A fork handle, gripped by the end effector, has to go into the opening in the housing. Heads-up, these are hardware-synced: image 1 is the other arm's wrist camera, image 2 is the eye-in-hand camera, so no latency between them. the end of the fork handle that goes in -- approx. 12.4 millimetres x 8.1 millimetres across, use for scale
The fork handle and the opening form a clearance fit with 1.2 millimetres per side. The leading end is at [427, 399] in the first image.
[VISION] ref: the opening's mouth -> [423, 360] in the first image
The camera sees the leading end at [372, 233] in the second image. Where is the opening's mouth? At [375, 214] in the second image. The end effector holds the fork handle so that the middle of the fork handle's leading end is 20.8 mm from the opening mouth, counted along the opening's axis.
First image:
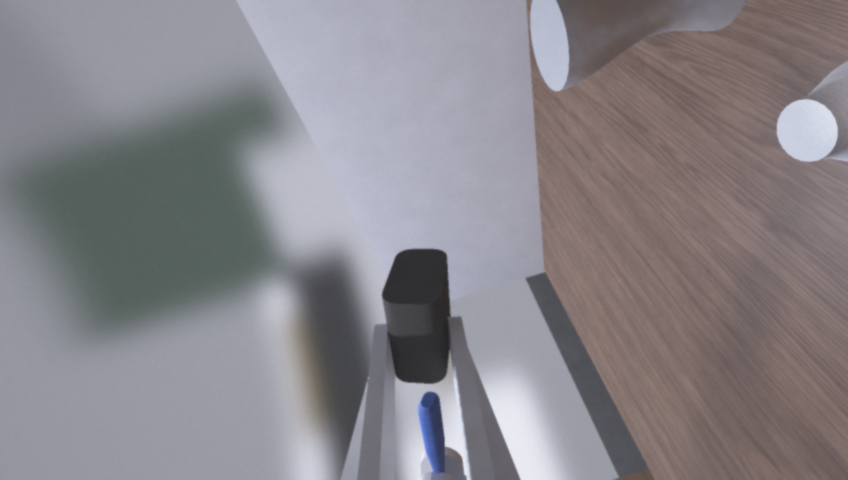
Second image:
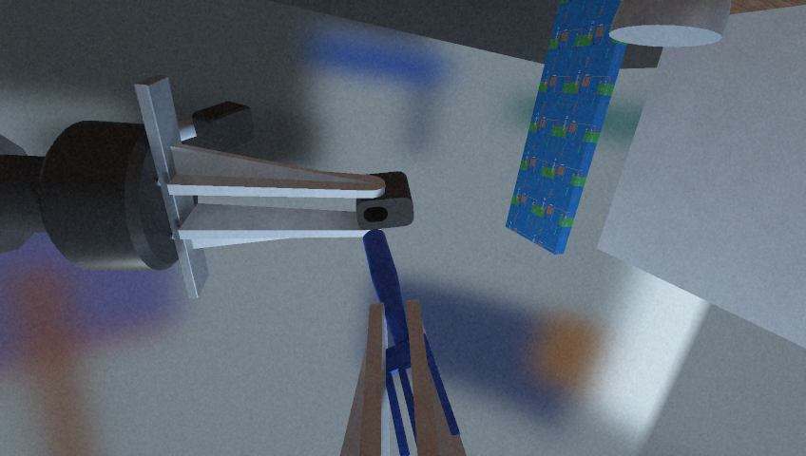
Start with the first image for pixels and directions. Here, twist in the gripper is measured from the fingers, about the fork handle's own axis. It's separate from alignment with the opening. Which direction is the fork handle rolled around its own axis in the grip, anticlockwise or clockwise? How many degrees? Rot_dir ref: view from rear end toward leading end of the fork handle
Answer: 14 degrees anticlockwise
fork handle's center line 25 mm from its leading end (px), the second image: [379, 259]

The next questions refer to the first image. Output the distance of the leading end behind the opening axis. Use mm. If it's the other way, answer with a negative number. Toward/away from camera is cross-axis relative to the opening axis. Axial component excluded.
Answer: -2.2

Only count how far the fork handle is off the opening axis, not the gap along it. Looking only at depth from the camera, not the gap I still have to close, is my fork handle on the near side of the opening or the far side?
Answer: It's on the near side.
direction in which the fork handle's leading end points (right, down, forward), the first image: [-0.10, -0.79, -0.60]
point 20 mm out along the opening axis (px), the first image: [427, 393]
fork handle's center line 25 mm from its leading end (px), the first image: [432, 429]
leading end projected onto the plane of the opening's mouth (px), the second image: [372, 214]
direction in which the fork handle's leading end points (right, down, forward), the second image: [-0.21, -0.52, 0.83]

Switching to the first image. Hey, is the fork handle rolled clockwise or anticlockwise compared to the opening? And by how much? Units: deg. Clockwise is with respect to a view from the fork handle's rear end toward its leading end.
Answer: 14 degrees anticlockwise
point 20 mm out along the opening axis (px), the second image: [376, 232]
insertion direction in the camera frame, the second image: [-0.09, -0.53, 0.84]
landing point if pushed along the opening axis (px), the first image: [423, 364]

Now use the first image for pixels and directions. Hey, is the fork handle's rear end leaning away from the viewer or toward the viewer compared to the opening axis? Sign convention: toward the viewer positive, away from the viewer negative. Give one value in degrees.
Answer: -7

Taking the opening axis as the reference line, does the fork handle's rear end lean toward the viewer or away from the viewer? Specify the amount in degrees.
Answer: 7 degrees away

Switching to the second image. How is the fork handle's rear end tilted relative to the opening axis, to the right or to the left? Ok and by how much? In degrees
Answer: 7 degrees right

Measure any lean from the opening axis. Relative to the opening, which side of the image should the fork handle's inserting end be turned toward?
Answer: Right
